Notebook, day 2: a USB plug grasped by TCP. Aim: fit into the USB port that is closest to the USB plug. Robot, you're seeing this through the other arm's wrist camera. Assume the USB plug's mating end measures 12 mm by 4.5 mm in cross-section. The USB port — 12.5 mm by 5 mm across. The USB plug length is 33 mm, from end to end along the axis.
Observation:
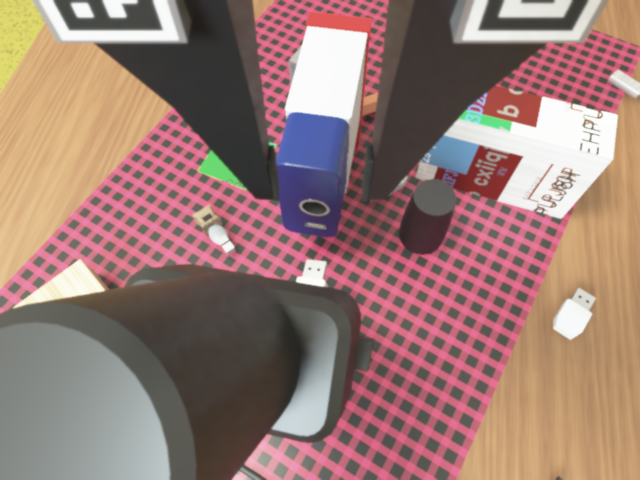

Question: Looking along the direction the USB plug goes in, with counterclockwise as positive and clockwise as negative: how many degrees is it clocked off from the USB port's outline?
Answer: 12.3°

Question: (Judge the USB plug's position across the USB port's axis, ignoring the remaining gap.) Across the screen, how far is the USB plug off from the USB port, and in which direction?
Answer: 5.5 mm to the right

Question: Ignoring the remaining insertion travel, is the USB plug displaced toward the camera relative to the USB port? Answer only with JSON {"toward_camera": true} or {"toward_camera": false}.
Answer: {"toward_camera": true}

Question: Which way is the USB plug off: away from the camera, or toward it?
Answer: toward
